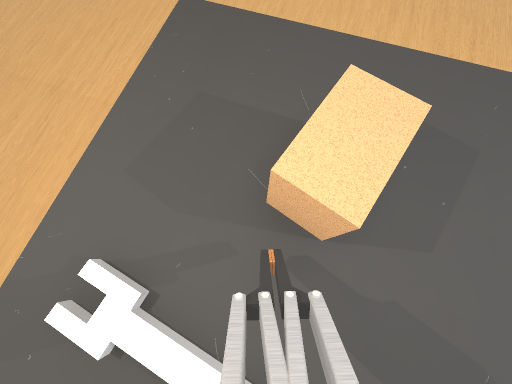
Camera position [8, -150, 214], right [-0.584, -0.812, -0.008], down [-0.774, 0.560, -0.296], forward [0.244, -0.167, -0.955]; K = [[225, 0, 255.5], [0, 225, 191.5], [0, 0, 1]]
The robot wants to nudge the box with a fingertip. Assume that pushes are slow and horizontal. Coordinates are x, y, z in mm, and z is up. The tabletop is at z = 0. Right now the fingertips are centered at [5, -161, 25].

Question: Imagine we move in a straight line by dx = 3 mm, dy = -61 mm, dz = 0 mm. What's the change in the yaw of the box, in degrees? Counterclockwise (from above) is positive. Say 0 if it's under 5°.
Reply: 13
